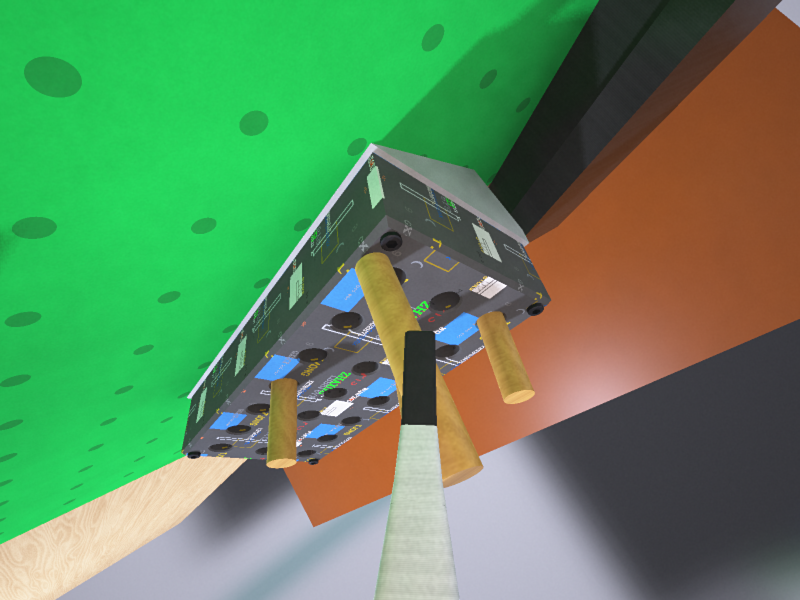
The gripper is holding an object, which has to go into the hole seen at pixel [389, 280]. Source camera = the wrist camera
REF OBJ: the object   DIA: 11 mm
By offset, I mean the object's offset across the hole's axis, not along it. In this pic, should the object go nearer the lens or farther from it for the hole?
Farther

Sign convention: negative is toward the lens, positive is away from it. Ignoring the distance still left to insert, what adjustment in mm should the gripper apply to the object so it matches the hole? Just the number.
9.5

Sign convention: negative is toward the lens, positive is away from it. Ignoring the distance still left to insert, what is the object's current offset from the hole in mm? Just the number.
-9.5

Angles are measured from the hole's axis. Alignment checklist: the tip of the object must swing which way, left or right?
right

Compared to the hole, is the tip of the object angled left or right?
Left.

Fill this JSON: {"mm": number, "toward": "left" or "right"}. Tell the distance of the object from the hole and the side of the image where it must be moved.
{"mm": 4.5, "toward": "right"}

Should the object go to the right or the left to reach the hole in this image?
The right

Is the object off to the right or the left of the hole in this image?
The left
